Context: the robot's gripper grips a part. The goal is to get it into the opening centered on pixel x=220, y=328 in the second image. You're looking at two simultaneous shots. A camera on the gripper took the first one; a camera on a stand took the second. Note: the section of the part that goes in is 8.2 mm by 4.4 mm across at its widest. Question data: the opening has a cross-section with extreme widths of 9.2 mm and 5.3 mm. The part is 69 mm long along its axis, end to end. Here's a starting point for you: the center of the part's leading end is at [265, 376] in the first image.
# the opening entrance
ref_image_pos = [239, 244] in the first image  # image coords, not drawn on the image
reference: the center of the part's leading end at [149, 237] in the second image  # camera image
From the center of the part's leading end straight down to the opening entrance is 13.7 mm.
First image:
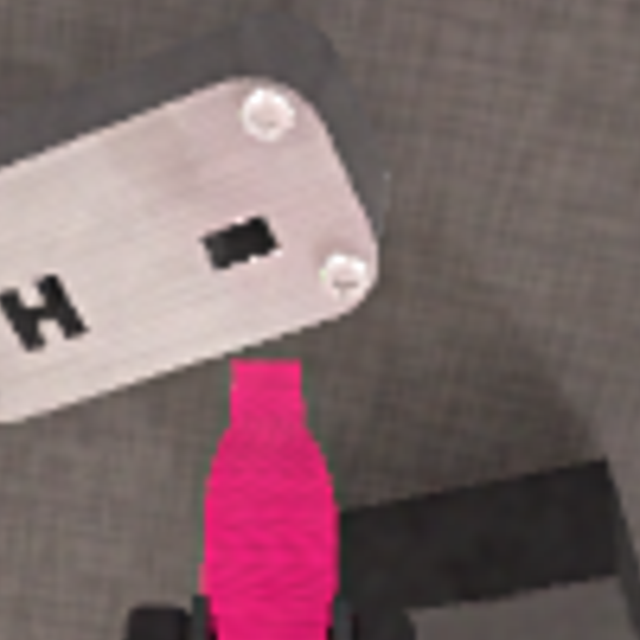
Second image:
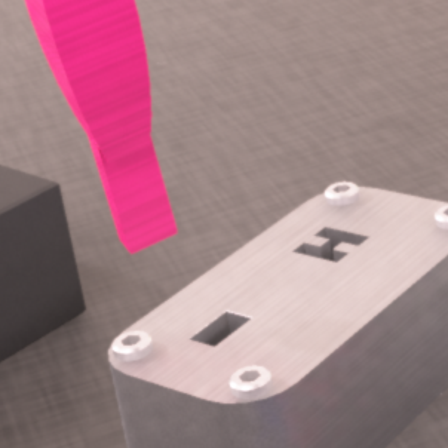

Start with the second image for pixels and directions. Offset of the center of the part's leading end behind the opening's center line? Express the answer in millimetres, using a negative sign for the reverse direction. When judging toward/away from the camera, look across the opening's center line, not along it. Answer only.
8.6
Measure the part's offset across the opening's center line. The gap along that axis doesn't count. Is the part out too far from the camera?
Yes
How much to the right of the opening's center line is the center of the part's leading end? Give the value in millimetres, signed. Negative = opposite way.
-8.3
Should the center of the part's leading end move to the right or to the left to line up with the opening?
Right
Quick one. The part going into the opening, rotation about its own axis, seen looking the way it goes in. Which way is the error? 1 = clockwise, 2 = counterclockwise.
1
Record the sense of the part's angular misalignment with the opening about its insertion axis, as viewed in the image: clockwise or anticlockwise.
clockwise
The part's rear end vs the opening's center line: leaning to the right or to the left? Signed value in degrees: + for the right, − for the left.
-4
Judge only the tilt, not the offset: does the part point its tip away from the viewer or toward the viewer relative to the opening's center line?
Away
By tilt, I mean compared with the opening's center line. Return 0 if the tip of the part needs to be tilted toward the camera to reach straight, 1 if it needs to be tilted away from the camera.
0
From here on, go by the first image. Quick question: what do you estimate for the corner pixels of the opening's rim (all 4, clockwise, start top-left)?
[198, 238], [263, 215], [280, 250], [215, 272]
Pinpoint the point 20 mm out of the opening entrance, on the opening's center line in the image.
[216, 324]
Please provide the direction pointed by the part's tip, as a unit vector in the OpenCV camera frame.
[0.04, -0.39, 0.92]
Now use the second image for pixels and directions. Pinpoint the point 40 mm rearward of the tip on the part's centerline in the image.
[85, 20]
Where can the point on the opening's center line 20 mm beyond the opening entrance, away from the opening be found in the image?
[200, 214]
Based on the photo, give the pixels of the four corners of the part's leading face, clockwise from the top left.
[121, 241], [166, 221], [176, 233], [131, 254]
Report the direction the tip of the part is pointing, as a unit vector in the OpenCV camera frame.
[0.15, 0.83, 0.53]
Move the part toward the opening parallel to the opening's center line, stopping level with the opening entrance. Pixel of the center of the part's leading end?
[163, 312]
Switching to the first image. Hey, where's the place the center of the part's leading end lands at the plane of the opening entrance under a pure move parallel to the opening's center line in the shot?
[278, 320]
